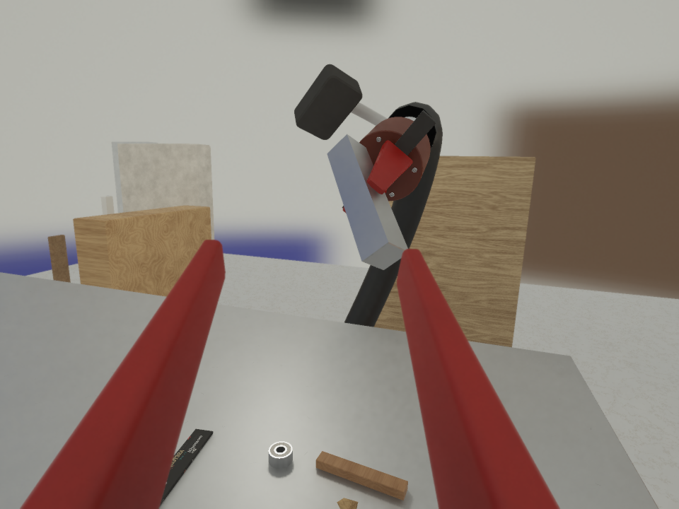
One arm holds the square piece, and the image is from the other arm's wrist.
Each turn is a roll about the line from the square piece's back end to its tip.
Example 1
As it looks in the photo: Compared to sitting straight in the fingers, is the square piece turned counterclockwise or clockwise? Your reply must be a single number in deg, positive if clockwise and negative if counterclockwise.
10
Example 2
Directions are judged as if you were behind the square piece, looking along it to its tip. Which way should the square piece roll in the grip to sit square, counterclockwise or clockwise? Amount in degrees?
Clockwise, 10°
